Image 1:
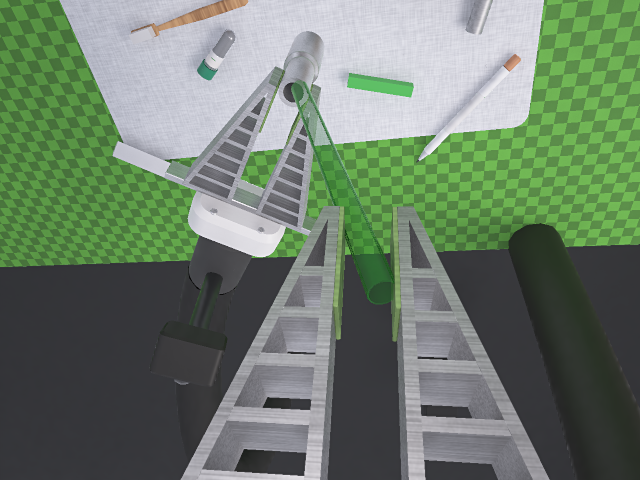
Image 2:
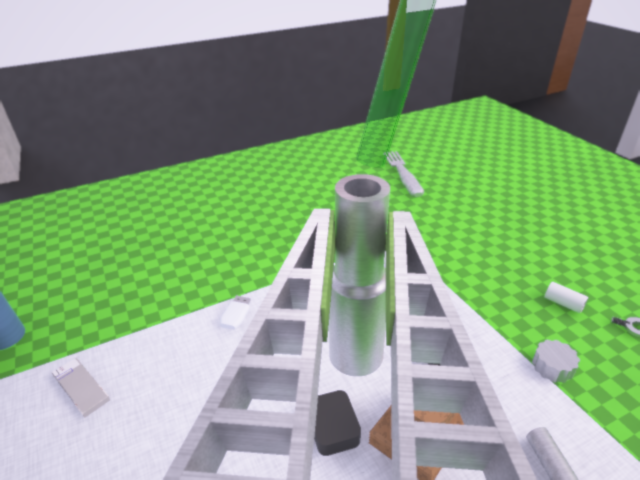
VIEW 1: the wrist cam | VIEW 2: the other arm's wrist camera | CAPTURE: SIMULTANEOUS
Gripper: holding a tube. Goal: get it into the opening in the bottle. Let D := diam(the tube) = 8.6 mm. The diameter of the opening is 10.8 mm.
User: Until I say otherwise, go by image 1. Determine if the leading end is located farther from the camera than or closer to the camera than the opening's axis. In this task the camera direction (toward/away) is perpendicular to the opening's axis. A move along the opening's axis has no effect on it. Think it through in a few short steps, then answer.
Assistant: Image 1: leading end at x=299, y=88, opening at x=293, y=92
Image 2: leading end at x=370, y=161, opening at x=362, y=187
Let g be the gap along the axis, d the offset away from image 1's camera, and s the offset to the right in image 1
s ≈ 2.4 mm
In image 1 it looks -2.9 mm out along the axis: 0.4 g + 0.92 d - 0.01 s = -2.9
In image 2 it looks 7.5 mm out along the axis: 0.87 g - 0.5 d + 0.04 s = 7.5
Solving: g = 5.4 mm, d = -5.5 mm
So: closer
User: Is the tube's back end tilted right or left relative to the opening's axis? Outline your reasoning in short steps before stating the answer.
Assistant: Leading end at x=299, y=88
50 mm back along its center line: x=317, y=131
If it were straight, that would be at x=285, y=134
The difference has a component of 29.1 px right
At about 2.41 px/mm, that's 29.1 / 2.41 = 12.1 mm
Its back end leans asin(12.1 / 50) = 14° that way, so its leading end points left
So: right
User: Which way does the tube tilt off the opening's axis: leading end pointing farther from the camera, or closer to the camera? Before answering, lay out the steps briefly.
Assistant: Leading end at x=299, y=88
50 mm back along its center line: x=317, y=131
If it were straight, that would be at x=285, y=134
The difference has a component of 11.7 px closer to the camera
At about 2.17 px/mm, that's 11.7 / 2.17 = 5.4 mm
Its back end leans asin(5.4 / 50) = 6° that way, so its leading end points farther from the camera
So: farther
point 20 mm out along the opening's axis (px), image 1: x=287, y=108
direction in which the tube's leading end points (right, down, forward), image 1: [-0.18, -0.60, 0.78]
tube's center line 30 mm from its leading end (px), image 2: x=402, y=54
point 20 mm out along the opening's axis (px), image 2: x=365, y=121
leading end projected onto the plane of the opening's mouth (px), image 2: x=369, y=178
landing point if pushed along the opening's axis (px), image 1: x=300, y=84
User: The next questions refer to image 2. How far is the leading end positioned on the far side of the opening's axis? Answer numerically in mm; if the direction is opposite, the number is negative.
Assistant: 5.6
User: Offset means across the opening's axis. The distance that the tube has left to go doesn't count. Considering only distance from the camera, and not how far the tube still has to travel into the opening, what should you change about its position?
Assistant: Move it closer to the camera
